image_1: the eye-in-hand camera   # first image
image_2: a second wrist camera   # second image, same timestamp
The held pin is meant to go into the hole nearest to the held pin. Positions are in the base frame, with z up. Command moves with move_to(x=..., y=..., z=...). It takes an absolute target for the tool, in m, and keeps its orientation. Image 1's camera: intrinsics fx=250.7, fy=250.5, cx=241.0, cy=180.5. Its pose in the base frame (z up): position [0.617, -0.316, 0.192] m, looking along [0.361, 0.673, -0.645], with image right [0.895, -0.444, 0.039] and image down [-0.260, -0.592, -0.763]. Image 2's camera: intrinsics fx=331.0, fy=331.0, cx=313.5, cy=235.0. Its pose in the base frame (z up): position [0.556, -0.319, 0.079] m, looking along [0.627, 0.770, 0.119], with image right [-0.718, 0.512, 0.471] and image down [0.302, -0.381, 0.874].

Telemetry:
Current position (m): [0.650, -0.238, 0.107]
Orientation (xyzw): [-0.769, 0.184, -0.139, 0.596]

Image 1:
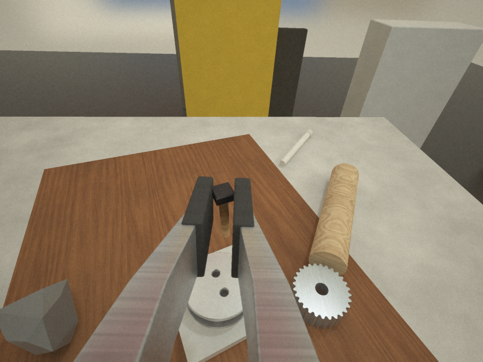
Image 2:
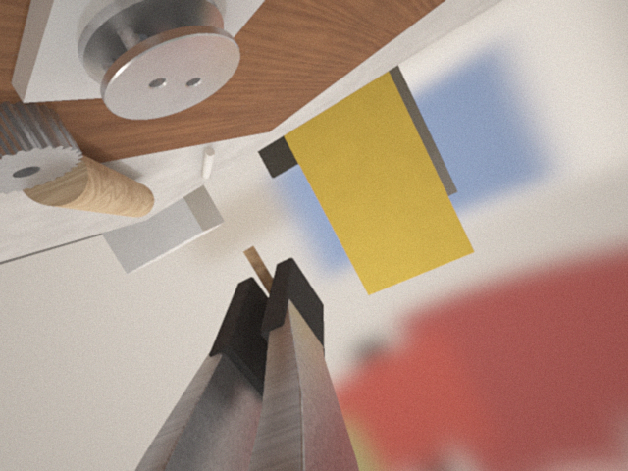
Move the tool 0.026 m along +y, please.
move_to(x=0.650, y=-0.212, z=0.107)
